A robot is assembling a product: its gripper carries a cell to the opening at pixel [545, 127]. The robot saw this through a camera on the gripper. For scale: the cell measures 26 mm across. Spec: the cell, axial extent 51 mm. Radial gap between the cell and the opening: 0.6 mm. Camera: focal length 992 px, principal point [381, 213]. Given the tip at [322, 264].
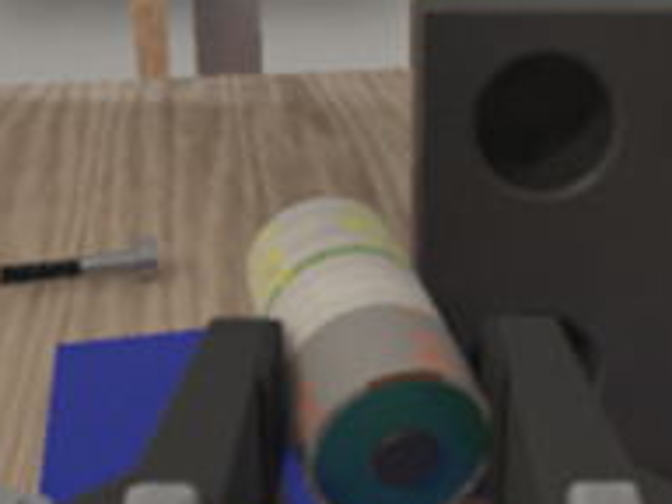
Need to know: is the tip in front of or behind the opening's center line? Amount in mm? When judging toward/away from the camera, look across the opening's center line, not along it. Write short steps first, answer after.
Tip at [322, 264], opening at [545, 127]
Gap along the axis ≈ 28.9 mm
Pushed straight in, it lands at [330, 211]
Its miss has a component of 40.1 px away from the viewer
Scale that way ≈ 4.87 px/mm
Offset = 40.1 / 4.87 = 8.2 mm
Answer: behind, 8.2 mm
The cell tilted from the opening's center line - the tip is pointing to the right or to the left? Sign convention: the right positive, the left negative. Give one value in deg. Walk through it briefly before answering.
Tip at [322, 264]
50 mm back along its center line: [402, 454]
If it were straight, that would be at [300, 411]
The difference has a component of 86.6 px to the right
At about 7.84 px/mm, that's 86.6 / 7.84 = 11.0 mm
Its back end leans asin(11.0 / 50) = 13° that way, so its tip points to the left
Answer: -13
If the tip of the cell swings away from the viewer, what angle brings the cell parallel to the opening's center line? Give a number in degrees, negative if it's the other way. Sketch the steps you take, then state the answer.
Tip at [322, 264]
50 mm back along its center line: [402, 454]
If it were straight, that would be at [300, 411]
The difference has a component of 69.5 px away from the viewer
At about 6.98 px/mm, that's 69.5 / 6.98 = 10.0 mm
Its back end leans asin(10.0 / 50) = 12° that way, so its tip points toward the viewer
Answer: 12
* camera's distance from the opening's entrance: 19.6 cm
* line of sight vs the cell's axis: 32°
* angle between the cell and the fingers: 17°
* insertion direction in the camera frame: [0.00, -0.32, 0.95]
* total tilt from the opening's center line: 17°
